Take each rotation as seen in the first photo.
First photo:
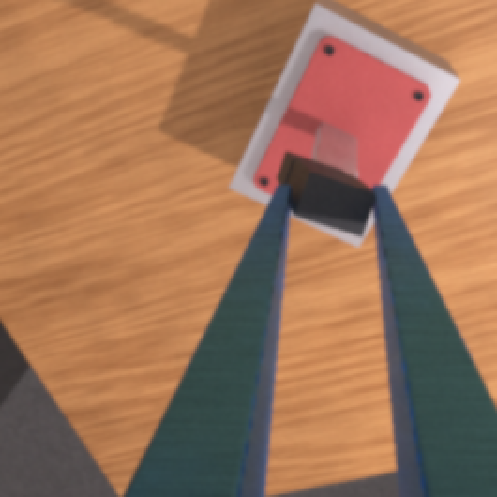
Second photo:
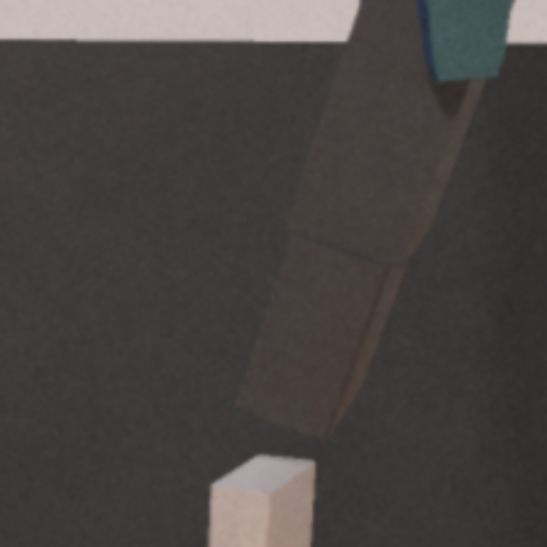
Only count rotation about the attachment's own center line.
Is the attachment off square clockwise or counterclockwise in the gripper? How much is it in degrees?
Clockwise, 20°
